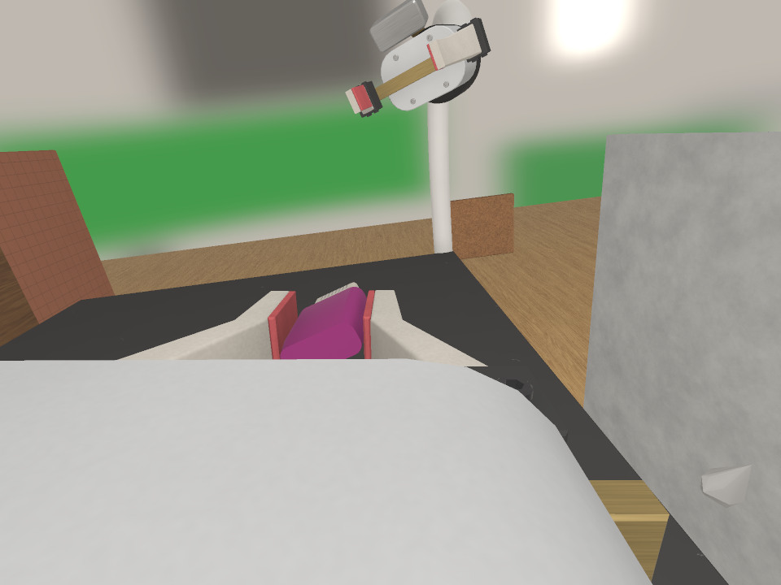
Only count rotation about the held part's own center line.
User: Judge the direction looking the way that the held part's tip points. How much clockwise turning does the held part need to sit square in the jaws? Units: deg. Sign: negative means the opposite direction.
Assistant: 25
